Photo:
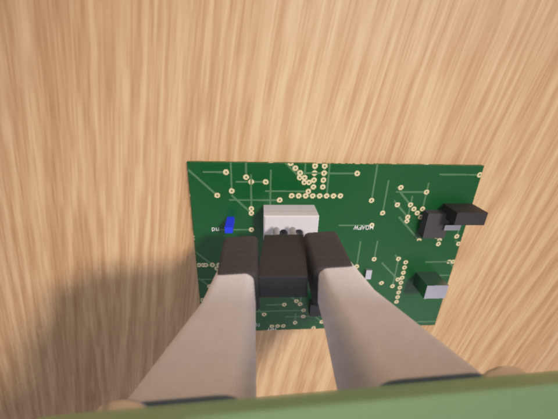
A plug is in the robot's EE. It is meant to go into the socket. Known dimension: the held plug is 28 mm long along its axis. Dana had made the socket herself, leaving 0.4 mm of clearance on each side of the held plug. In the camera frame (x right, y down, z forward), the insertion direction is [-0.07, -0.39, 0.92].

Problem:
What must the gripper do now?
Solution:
Swing the plug's rear end 5 deg right, pivoting on its tip. Twist it 3 deg clockwise, as seen from its rear end. Move the plug 1.8 mm right and 3.6 mm away from the camera. Then slide it straight in.
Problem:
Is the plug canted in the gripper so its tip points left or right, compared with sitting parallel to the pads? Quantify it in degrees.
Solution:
Right, 6 deg
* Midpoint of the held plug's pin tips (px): (284, 229)
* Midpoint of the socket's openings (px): (290, 233)
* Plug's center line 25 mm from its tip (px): (283, 278)
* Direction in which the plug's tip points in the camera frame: [0.03, -0.40, 0.92]
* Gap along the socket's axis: 3.1 mm
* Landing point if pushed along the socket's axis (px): (283, 225)
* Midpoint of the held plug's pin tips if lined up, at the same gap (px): (291, 238)
